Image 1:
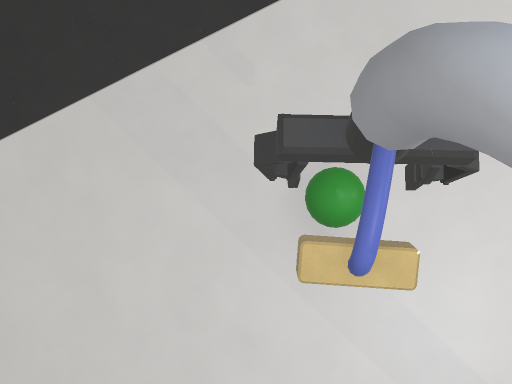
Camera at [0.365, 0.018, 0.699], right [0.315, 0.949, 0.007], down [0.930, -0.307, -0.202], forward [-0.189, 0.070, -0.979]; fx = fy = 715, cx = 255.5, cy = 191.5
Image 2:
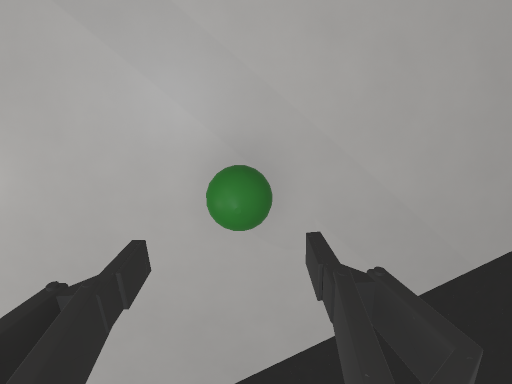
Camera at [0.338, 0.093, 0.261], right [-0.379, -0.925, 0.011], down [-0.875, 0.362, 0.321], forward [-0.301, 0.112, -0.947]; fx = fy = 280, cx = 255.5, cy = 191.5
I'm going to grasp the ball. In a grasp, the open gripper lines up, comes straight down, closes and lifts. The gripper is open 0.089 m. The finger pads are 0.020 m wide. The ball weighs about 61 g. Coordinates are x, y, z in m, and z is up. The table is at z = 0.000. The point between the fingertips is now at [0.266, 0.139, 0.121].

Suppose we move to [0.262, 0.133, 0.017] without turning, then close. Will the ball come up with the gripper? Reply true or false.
true

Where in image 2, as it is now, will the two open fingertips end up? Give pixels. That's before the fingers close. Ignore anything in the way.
[195, 196] and [292, 192]
